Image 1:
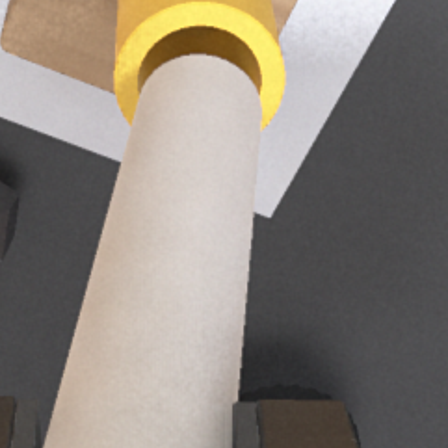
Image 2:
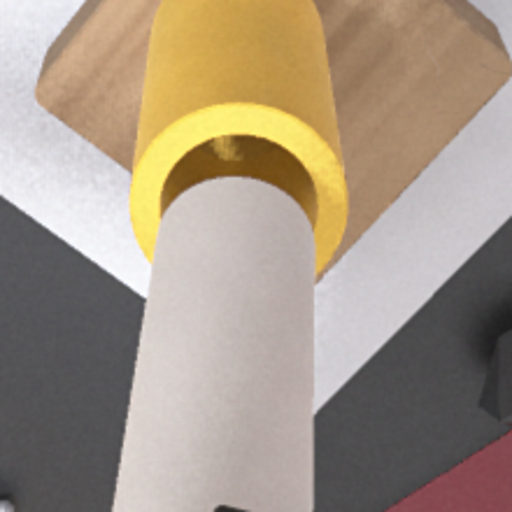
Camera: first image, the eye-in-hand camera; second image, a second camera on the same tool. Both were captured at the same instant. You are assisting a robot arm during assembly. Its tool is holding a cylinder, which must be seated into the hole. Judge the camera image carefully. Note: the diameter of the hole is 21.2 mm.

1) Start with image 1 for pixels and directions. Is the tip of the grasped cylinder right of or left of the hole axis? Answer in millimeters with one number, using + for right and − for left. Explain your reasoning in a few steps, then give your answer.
Leading end at (199, 111), hole at (199, 82)
Gap along the axis ≈ 11.3 mm
Pushed straight in, it lands at (197, 81)
Its miss has a component of 1.8 px left
Scale that way ≈ 5.9 px/mm
Offset = 1.8 / 5.9 = 0.3 mm
So: -0.3

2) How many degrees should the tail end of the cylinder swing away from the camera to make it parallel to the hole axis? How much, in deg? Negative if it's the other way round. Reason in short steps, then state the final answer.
If it were straight, the cylinder would be seen about 28° from end-on
It's seen about 27° from end-on
Its tail end leans 28 - 27 = 1° closer to the camera, so its leading end points farther from the camera
So: 1

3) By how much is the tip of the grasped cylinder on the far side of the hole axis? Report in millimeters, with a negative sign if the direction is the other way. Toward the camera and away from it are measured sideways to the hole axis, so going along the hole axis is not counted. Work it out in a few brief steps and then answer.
Image 1: leading end at (199, 111), hole at (199, 82)
Image 2: leading end at (235, 247), hole at (238, 209)
Let g be the gap along the axis, d the offset away from image 1's camera, and s the offset to the right in image 1
s ≈ -0.3 mm
In image 1 it looks 4.7 mm out along the axis: 0.45 g + 0.9 d = 4.7
In image 2 it looks -0.4 mm across the axis (right is positive): 0.98 d + 0.2 s = -0.4
Solving: g = 11.1 mm, d = -0.3 mm
So: -0.3
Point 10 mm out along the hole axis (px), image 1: (201, 110)
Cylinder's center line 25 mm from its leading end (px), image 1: (186, 188)
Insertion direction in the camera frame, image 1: [0.01, -0.53, 0.85]
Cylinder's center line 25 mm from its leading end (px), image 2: (225, 361)
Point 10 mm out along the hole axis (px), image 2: (238, 241)
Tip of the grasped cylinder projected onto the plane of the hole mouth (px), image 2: (235, 210)
